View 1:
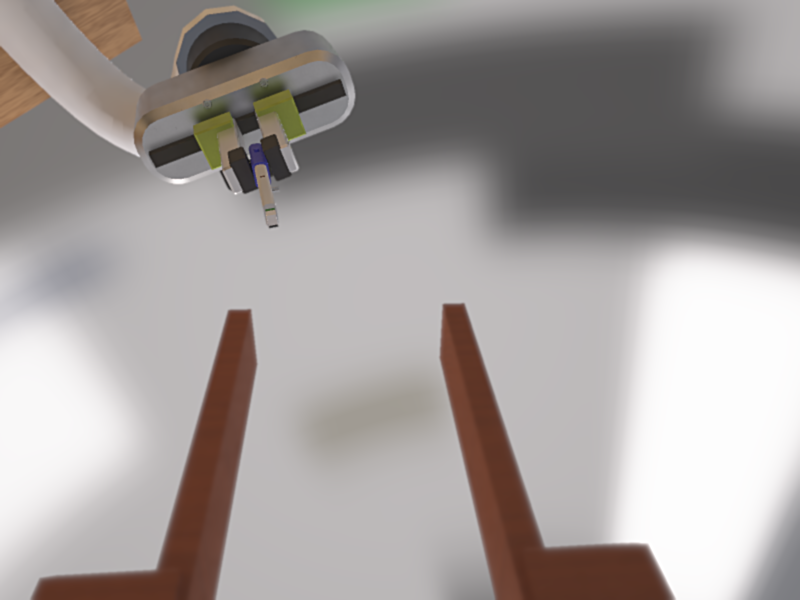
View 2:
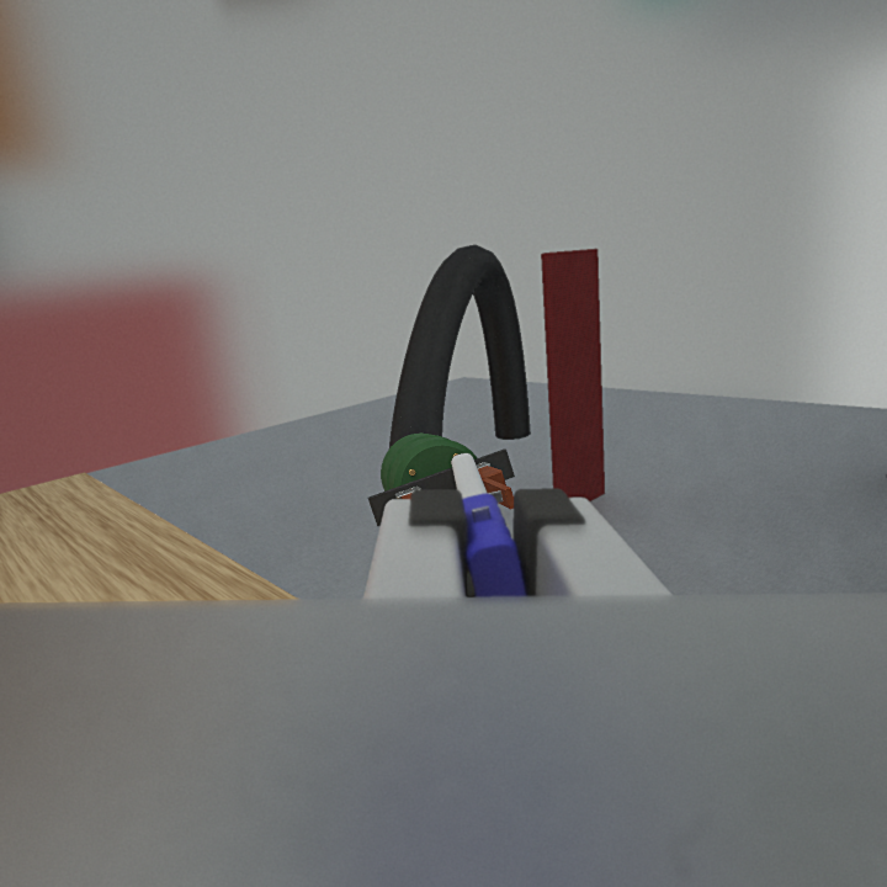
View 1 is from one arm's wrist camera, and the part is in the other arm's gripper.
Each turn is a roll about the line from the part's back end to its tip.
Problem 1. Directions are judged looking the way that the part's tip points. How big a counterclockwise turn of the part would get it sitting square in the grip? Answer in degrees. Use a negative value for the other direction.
-12.0
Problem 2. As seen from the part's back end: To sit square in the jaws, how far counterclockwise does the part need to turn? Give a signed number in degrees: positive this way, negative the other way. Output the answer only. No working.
-12.0
